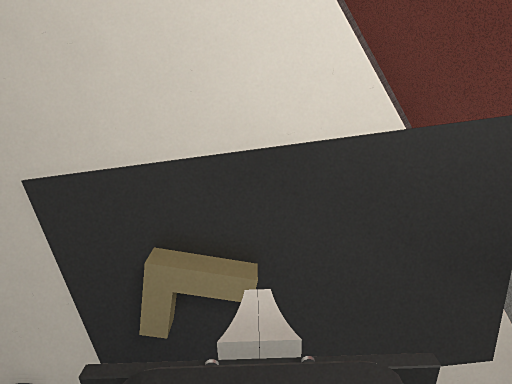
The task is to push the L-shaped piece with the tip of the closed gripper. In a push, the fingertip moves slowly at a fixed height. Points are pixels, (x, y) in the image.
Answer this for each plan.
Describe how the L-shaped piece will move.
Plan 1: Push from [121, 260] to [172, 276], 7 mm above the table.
It slides along with almost no turn.
